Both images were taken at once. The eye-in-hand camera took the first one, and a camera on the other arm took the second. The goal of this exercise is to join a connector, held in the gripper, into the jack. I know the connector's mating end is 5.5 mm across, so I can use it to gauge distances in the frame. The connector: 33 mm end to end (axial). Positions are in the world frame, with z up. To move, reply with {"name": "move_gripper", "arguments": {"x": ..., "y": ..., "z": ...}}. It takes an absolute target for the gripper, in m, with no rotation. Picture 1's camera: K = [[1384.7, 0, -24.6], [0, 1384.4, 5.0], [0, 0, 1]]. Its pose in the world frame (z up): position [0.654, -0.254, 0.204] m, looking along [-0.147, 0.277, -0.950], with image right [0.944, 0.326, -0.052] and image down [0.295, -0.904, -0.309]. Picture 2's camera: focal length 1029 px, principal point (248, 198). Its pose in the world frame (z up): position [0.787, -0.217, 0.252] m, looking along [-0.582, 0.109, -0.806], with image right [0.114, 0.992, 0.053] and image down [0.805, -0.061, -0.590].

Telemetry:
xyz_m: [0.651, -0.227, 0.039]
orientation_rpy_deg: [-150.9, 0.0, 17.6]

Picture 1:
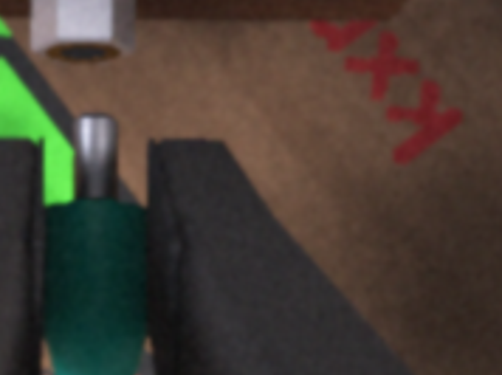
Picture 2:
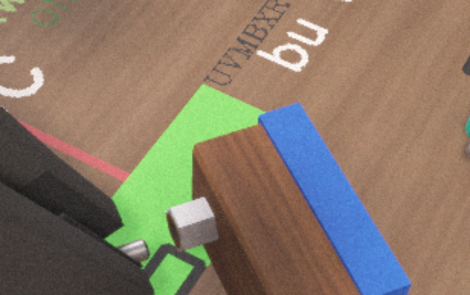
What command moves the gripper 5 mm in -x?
{"name": "move_gripper", "arguments": {"x": 0.646, "y": -0.227, "z": 0.039}}
